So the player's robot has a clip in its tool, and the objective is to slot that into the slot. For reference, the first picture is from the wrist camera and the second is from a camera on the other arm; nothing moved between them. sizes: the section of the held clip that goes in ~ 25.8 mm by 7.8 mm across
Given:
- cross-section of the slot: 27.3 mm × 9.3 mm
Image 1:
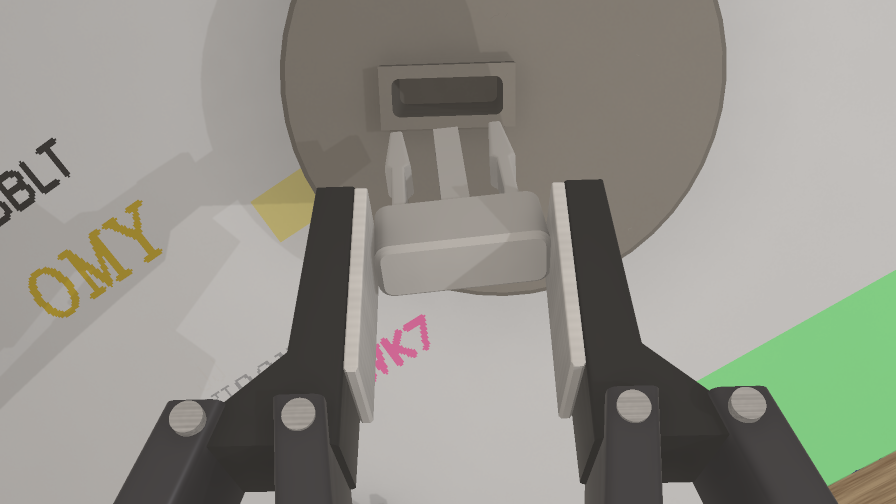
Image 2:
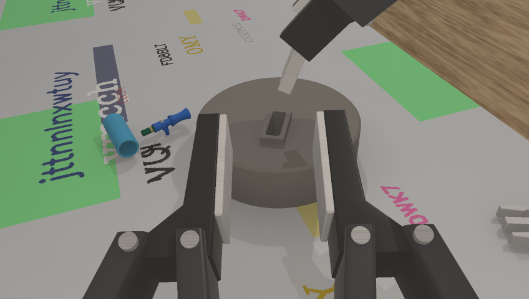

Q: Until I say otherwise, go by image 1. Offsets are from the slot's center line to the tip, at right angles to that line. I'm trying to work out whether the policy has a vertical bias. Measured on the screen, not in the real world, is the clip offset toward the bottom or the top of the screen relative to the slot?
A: Bottom

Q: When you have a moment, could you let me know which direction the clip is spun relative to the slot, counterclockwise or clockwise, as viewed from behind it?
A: Counterclockwise

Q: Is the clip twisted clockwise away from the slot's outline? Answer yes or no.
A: No

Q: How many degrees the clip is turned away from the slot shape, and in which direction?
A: 3° counterclockwise

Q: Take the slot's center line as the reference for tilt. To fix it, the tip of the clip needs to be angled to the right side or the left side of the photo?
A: It needs to be angled to the right side.

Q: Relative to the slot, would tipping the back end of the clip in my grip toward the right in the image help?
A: No

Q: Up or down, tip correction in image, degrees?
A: Down 20°

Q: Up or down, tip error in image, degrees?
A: Up 20°

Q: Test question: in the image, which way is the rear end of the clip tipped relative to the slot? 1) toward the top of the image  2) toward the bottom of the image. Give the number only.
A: 2

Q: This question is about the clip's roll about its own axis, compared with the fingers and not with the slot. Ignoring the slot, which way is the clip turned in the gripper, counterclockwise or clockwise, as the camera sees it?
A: It's turned counterclockwise in the gripper.

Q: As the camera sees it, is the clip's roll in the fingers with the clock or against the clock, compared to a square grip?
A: against the clock
